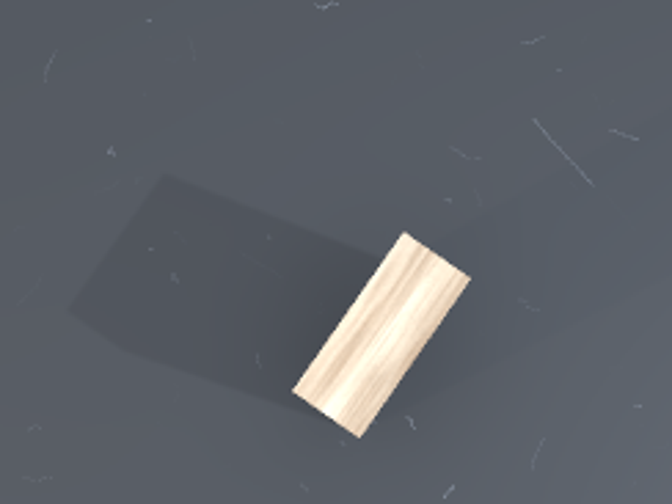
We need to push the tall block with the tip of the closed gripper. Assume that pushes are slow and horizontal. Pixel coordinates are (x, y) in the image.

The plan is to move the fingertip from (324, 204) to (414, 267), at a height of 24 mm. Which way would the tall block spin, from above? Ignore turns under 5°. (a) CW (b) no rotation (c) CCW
a
